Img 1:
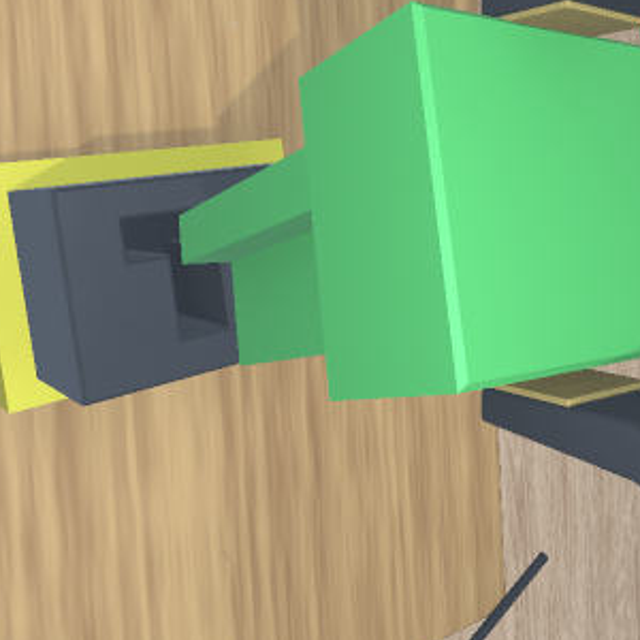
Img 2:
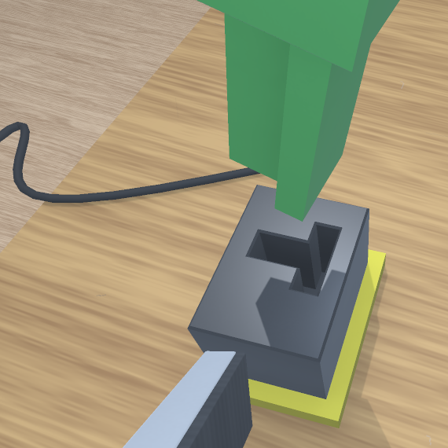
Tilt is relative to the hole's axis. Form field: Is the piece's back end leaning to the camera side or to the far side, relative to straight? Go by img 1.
The back end leans 4° to the camera side.
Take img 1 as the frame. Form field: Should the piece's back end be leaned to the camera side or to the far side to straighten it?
The back end should be leaned 4° to the far side.
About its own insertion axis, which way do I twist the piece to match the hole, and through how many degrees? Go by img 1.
Counterclockwise, through 8 degrees.
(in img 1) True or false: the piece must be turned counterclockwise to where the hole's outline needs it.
True
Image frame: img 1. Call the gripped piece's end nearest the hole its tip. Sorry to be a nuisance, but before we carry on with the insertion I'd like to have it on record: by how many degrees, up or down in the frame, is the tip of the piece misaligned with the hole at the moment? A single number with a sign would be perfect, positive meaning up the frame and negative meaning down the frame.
-11°
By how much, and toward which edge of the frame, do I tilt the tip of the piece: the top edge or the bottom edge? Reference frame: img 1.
11° toward the top edge
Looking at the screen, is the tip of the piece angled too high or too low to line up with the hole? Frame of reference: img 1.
Too low
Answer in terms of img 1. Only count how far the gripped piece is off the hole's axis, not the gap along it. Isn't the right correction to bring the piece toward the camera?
No
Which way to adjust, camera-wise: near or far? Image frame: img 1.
Far.
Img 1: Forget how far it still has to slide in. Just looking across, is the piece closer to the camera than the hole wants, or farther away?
closer
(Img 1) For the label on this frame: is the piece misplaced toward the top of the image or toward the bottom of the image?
Bottom
